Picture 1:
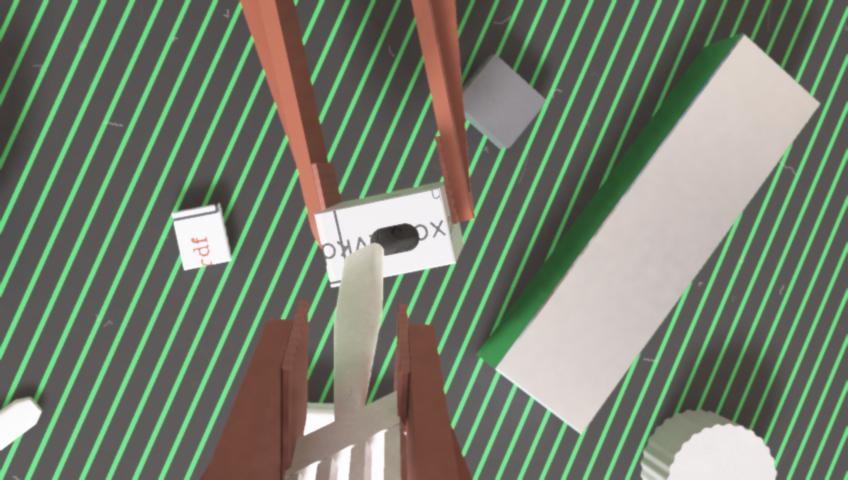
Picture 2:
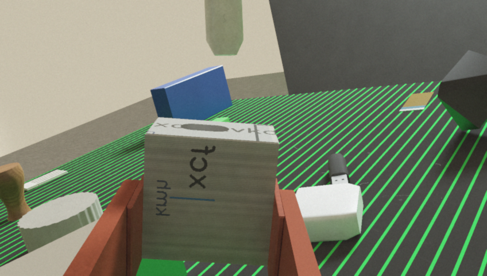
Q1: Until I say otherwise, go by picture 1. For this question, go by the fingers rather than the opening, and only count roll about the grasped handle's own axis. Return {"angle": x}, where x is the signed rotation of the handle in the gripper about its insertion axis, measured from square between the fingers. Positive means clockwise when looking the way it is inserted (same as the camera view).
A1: {"angle": -30}

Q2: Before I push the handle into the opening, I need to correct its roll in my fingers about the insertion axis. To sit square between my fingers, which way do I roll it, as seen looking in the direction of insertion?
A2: Clockwise

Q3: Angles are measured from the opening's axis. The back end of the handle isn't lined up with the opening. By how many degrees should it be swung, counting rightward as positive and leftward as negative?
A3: -9°

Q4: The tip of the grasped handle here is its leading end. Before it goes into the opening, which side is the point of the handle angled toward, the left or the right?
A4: It's angled toward the left.

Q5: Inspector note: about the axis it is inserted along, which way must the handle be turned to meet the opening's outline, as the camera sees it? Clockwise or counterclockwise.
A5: clockwise

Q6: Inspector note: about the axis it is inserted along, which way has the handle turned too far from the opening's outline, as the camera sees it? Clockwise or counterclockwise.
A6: counterclockwise

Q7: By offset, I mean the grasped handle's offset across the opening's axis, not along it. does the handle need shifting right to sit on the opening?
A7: yes

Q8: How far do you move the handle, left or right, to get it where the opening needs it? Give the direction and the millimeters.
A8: 4.6 mm right

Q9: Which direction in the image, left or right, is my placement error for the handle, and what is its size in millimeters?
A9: Left, 4.6 mm

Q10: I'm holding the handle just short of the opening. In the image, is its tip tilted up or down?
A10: Up

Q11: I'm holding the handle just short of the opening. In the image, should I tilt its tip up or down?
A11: Down

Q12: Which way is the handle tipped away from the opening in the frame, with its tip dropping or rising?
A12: rising
